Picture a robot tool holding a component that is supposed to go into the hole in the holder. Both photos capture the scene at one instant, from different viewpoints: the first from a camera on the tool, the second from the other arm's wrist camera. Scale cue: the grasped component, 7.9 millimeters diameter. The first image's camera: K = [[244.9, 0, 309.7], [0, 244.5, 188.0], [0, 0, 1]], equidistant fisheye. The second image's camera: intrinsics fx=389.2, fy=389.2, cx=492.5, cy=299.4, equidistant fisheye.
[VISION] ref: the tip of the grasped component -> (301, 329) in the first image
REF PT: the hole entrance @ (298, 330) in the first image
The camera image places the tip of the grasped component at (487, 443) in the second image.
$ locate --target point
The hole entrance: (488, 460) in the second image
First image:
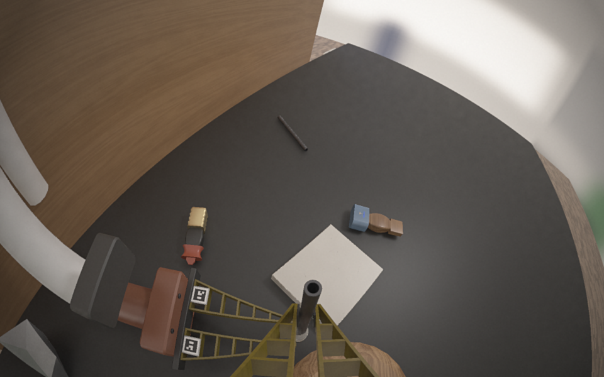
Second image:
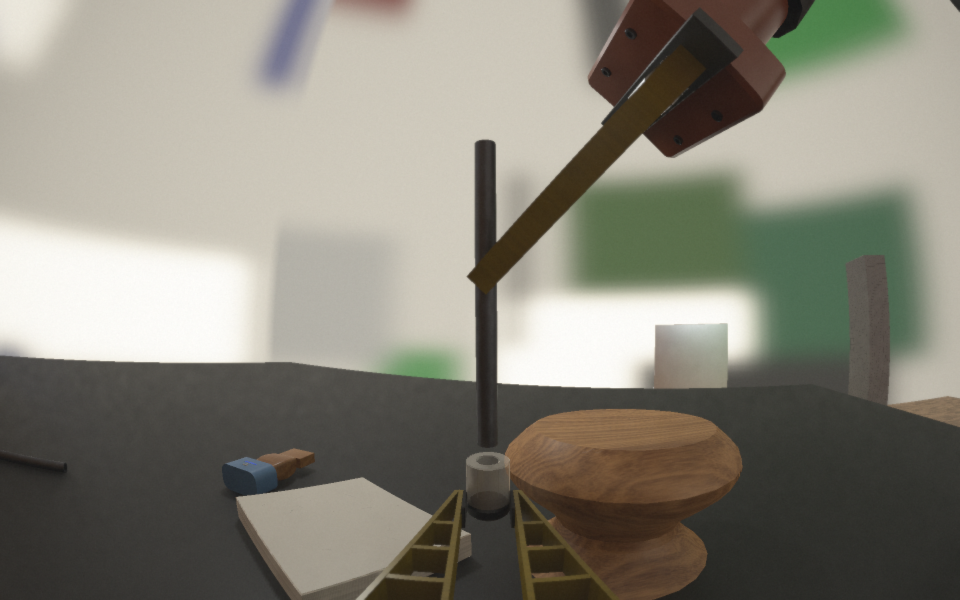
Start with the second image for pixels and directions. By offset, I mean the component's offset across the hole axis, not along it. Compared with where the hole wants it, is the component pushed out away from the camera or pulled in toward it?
Pushed out
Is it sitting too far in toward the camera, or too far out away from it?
Too far out away from it
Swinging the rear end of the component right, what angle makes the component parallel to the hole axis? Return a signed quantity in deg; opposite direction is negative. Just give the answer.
0
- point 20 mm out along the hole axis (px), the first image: (299, 327)
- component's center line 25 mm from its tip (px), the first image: (303, 324)
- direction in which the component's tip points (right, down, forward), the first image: [-0.07, 0.67, 0.74]
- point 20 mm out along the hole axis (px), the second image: (487, 411)
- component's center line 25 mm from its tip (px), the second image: (486, 381)
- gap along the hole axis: 6 mm
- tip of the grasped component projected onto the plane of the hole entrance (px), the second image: (487, 457)
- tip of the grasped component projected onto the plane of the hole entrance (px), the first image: (301, 330)
